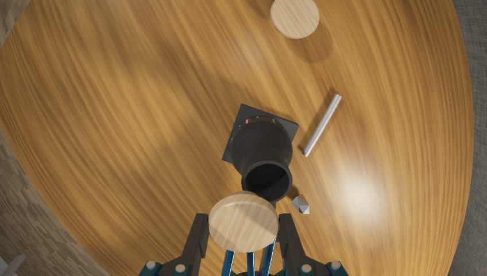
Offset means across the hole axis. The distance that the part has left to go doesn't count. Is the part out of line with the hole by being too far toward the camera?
No
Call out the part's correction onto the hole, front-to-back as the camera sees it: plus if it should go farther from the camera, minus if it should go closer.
-11.4 mm
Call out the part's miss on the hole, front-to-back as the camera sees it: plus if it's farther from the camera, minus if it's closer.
+11.4 mm
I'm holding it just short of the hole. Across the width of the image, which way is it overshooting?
To the left.
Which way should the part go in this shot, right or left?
It should go right.
